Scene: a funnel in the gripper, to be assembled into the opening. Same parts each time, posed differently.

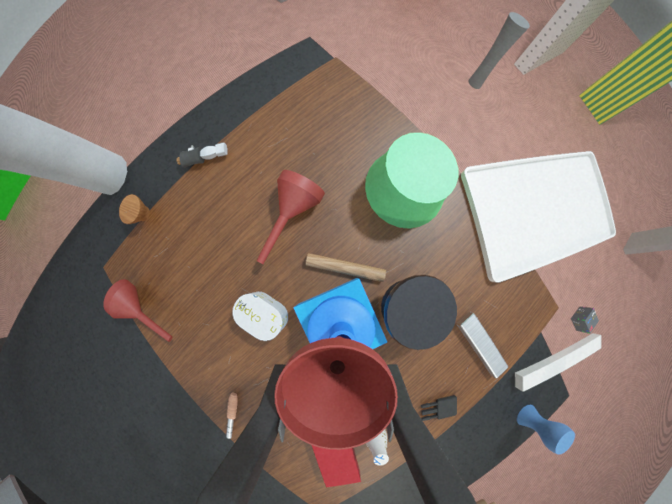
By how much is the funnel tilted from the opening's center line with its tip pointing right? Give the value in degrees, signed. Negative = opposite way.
1

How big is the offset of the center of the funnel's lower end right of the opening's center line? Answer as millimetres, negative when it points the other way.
-3

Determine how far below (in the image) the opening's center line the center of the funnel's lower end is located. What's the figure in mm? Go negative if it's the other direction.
-2

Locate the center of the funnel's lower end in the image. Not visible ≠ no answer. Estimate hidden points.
[338, 341]

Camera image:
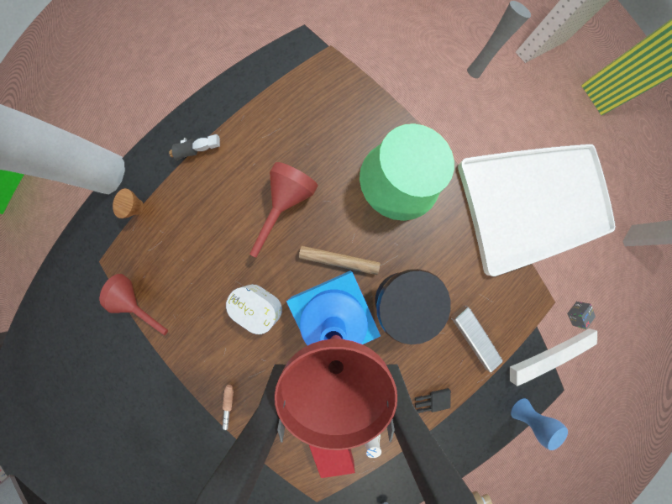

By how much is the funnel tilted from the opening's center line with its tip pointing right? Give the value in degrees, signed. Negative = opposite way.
0

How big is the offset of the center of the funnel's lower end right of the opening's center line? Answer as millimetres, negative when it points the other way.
2

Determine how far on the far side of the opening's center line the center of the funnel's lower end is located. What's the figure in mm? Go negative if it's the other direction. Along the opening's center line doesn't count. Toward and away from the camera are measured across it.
0

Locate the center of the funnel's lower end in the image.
[336, 340]

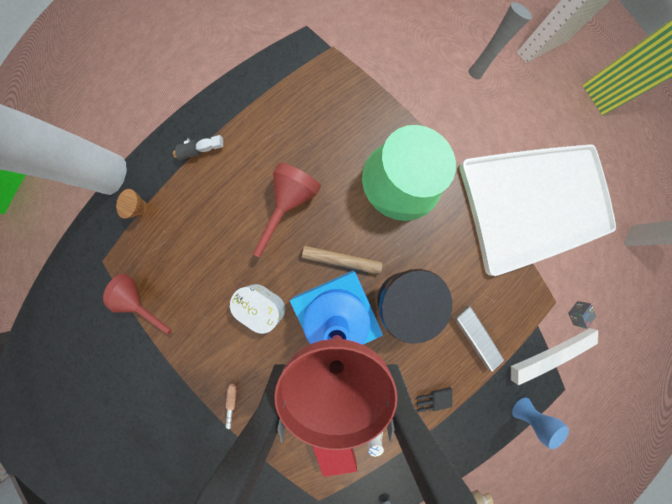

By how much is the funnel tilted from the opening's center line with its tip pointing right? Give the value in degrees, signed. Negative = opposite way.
0

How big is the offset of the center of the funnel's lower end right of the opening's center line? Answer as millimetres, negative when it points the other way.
0

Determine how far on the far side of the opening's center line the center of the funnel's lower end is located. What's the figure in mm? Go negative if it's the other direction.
0

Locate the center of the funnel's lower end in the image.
[336, 340]

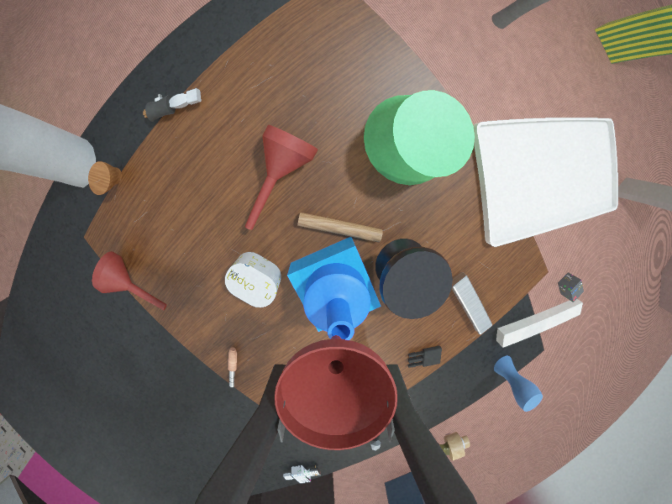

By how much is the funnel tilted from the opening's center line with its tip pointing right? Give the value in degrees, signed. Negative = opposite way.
1

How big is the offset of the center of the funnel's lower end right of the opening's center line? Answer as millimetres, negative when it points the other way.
-4

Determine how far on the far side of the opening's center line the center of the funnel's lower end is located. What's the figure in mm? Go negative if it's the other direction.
1

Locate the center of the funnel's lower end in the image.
[336, 340]

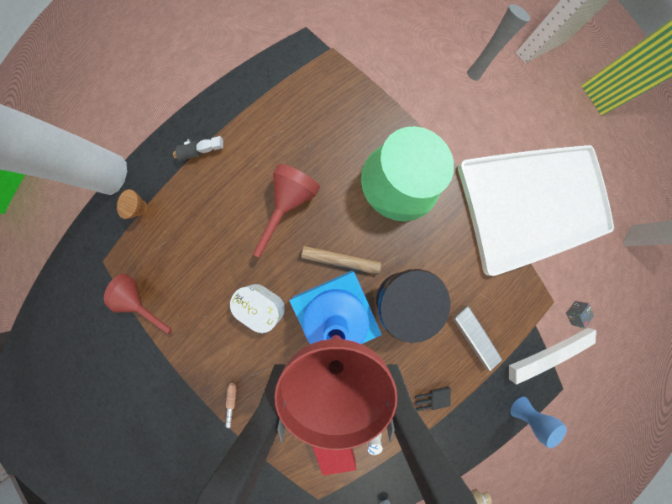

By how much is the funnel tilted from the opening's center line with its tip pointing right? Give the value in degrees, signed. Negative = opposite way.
0

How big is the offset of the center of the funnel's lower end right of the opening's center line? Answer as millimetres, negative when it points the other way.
0

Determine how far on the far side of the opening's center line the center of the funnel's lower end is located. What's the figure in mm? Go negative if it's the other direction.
0

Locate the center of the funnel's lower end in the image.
[336, 340]
